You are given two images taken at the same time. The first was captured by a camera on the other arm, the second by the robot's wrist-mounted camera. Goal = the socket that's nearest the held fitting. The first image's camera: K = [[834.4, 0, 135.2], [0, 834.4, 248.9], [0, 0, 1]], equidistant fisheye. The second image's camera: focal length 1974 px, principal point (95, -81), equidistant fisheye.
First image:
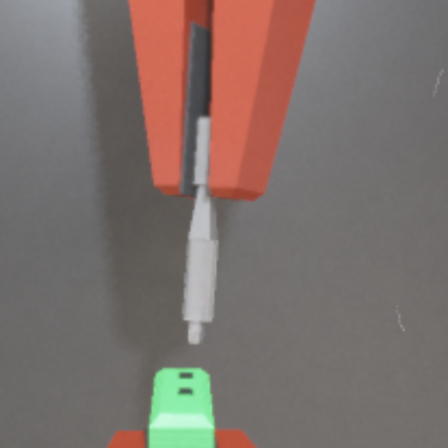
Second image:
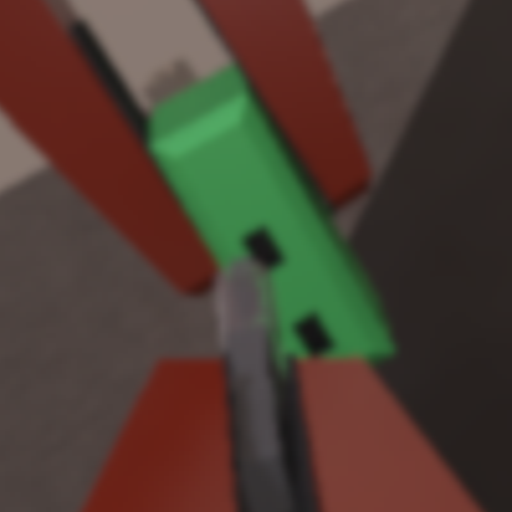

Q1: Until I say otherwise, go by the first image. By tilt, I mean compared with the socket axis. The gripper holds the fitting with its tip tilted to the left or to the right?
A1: The tip is tilted to the left.

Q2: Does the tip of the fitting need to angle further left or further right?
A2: Further right

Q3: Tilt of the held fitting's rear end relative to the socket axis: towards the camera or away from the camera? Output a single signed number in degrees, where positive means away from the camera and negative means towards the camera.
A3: 7

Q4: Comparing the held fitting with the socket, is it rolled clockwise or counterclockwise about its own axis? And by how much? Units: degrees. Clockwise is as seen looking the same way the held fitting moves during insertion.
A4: Hard to tell from this view: somewhere between 40 degrees clockwise and 5 degrees clockwise. A closer look or another angle would help.

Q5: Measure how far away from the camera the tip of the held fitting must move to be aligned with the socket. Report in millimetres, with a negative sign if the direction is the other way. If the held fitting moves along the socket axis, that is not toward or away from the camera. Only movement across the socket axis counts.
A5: 2

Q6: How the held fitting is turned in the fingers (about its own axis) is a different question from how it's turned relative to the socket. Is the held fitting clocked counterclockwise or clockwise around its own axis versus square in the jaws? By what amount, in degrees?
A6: Unclear from this view: somewhere between 3 degrees clockwise and 31 degrees counterclockwise. A closer look or another angle would help.
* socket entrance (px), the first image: (186, 391)
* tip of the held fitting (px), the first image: (195, 342)
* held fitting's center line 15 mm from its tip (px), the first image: (201, 269)
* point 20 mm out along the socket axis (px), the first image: (187, 297)
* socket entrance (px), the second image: (263, 250)
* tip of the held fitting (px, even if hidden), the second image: (244, 271)
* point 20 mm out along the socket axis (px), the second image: (271, 303)
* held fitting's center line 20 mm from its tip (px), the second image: (253, 356)
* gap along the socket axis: 11 mm
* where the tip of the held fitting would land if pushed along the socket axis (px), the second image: (241, 243)
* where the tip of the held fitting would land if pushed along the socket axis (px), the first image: (194, 394)
